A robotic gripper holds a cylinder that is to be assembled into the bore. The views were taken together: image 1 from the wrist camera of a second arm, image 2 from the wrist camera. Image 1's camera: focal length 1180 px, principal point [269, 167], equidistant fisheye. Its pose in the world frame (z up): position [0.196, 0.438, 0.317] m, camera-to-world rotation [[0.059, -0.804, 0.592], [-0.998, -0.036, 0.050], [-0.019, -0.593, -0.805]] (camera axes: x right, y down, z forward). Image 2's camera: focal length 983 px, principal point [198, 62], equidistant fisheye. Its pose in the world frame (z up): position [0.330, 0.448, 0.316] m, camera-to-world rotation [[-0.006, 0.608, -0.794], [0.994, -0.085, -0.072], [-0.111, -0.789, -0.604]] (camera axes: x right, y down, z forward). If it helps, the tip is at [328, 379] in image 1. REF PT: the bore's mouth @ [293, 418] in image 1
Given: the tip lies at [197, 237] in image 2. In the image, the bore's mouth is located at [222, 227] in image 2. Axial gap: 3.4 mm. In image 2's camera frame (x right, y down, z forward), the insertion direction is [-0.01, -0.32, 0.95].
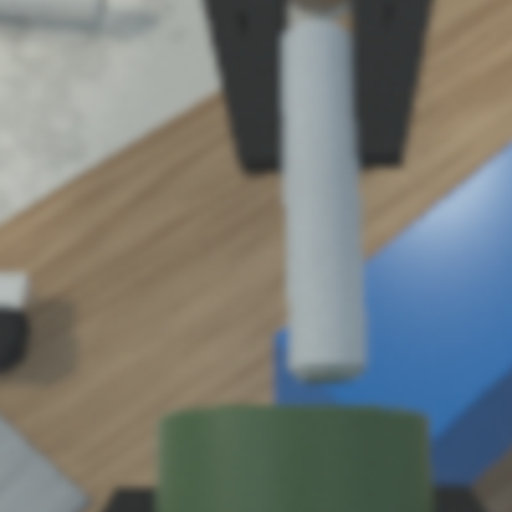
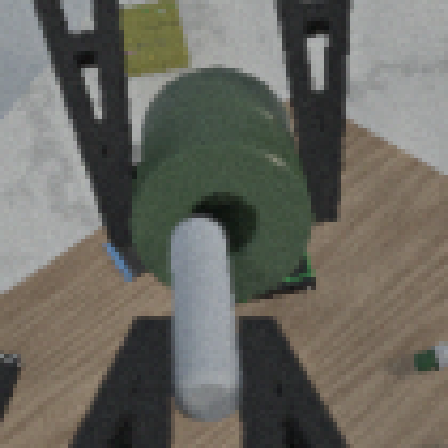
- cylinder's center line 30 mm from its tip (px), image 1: [317, 71]
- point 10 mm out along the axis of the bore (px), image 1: [293, 310]

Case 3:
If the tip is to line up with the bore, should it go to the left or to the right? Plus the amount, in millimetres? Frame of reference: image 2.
right, 3.2 mm

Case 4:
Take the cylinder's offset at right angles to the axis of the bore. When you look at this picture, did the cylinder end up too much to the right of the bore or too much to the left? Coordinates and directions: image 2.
left
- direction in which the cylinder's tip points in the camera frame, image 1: [0.02, 0.95, -0.32]
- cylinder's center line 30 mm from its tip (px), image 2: [207, 377]

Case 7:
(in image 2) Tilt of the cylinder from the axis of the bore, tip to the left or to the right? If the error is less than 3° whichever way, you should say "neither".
neither
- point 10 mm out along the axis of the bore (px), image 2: [224, 265]
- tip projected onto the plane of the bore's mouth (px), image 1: [329, 417]
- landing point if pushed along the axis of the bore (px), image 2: [197, 225]
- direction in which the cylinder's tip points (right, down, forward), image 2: [-0.03, -0.33, 0.94]
